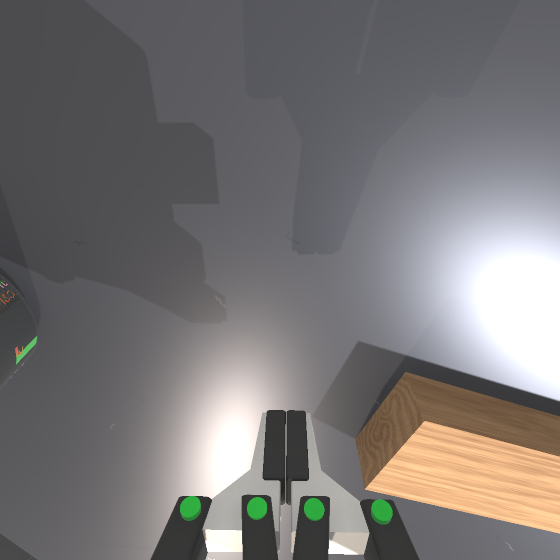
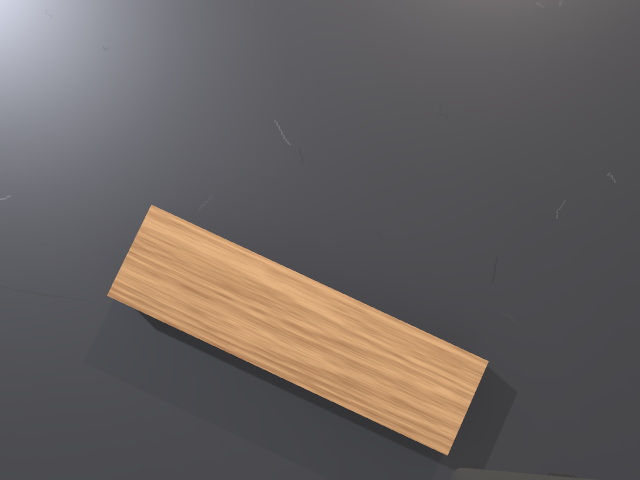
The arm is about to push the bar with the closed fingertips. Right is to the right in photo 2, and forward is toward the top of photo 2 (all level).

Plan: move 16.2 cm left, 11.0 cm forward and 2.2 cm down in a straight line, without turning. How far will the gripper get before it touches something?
About 7.5 cm
